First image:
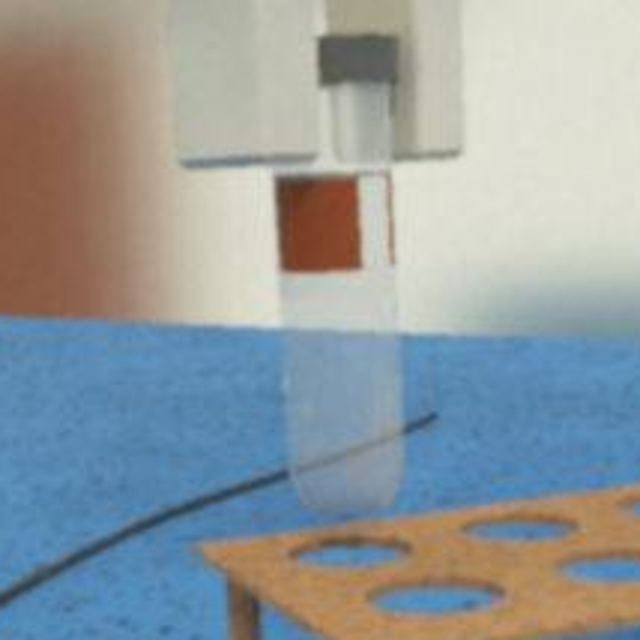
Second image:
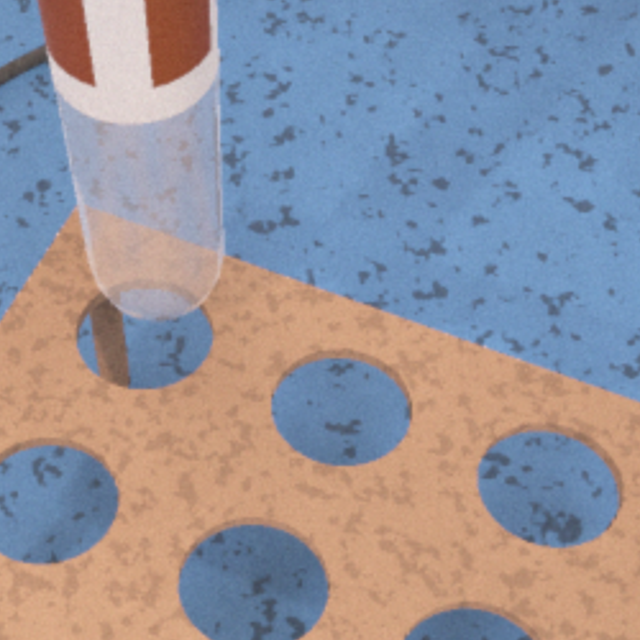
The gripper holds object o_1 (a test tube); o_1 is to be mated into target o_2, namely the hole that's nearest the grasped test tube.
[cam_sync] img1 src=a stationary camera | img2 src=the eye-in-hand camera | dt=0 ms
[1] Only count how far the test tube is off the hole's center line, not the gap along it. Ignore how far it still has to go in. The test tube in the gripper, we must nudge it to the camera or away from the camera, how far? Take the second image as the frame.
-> To the camera, 2.0 mm.

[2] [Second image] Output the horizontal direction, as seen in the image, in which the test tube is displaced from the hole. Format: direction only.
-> right

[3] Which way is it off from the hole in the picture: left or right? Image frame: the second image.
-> Right

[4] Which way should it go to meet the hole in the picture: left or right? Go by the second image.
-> Left

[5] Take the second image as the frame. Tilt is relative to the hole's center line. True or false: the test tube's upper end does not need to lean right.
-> false

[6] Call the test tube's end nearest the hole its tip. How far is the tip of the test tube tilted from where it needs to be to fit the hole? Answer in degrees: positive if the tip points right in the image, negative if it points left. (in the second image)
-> +2°
